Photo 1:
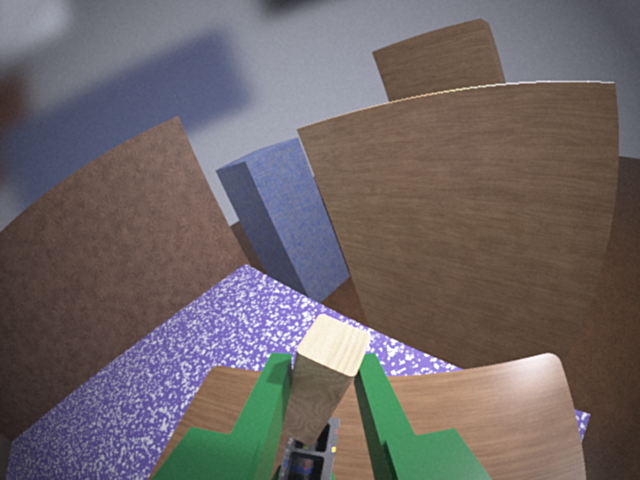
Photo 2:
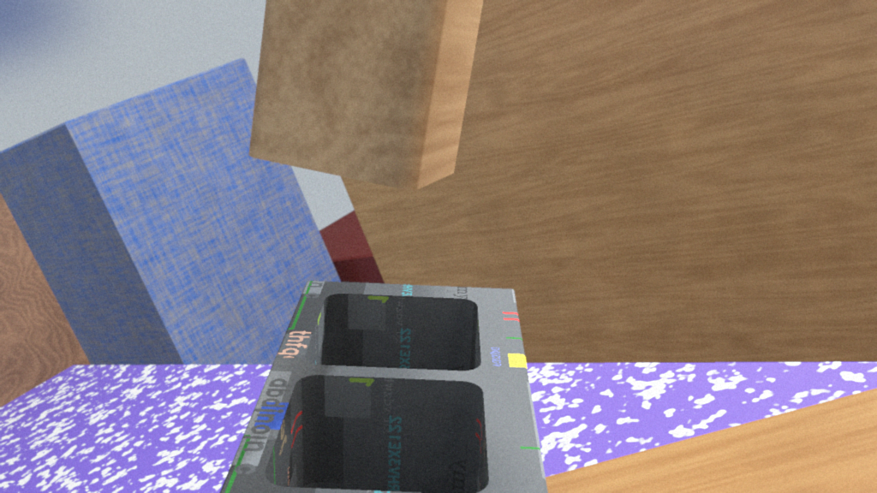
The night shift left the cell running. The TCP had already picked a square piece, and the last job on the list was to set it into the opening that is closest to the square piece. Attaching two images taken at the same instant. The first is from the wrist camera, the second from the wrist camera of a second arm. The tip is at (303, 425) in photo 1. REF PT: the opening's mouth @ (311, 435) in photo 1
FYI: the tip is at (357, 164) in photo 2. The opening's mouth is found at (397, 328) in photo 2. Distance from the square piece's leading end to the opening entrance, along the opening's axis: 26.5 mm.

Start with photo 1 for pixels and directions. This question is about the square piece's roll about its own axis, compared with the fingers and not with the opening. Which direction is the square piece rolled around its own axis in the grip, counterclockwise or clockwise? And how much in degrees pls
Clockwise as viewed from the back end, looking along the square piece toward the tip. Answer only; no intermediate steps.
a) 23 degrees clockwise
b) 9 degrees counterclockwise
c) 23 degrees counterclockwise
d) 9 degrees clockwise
a
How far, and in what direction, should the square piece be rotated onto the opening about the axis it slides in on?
15 degrees counterclockwise
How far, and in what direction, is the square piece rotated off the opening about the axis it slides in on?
15 degrees clockwise
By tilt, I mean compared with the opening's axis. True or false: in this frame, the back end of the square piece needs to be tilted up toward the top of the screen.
False
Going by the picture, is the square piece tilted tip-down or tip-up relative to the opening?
tip-down
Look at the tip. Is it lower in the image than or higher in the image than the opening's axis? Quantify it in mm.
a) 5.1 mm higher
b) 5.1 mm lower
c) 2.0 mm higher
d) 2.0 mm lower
c
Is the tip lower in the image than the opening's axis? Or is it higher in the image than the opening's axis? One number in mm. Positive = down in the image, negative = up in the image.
-2.0
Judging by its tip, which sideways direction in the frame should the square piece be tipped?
Right
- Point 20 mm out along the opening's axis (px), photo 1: (312, 429)
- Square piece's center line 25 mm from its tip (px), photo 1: (308, 412)
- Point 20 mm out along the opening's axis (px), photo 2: (400, 209)
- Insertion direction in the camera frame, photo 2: [-0.04, 0.94, 0.35]
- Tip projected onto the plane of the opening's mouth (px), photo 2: (356, 324)
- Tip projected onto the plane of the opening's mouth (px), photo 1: (303, 432)
